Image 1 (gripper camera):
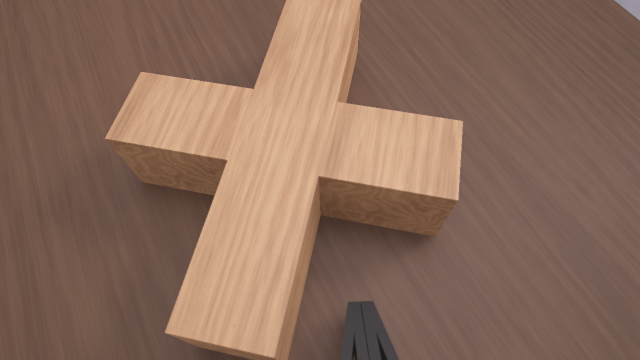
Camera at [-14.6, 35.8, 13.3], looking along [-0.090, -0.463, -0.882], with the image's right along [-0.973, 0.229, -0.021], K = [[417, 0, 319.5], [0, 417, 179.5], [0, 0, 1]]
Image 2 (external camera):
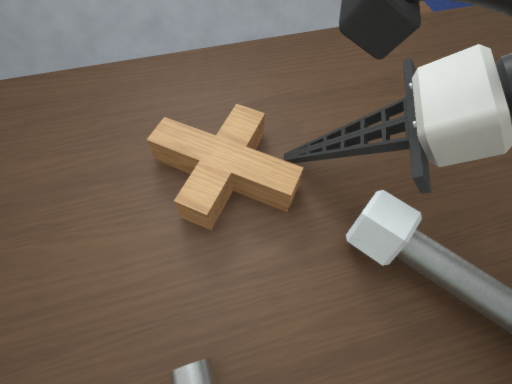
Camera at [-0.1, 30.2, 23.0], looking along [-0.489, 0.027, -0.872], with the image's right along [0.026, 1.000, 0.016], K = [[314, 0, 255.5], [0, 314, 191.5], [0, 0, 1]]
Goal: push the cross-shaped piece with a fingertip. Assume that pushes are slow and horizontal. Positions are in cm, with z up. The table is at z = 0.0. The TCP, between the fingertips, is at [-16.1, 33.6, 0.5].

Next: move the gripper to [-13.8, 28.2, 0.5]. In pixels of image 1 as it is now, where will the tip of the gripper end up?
[255, 171]

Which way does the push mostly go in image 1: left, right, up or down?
up

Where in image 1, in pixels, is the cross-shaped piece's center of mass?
[288, 154]

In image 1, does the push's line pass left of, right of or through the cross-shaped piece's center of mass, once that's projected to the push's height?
Left of it

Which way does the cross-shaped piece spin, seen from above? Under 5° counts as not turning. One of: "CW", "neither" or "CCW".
CW

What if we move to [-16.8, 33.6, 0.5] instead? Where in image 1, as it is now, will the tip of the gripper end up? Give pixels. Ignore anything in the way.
[382, 304]

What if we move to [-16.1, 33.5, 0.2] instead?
[359, 308]
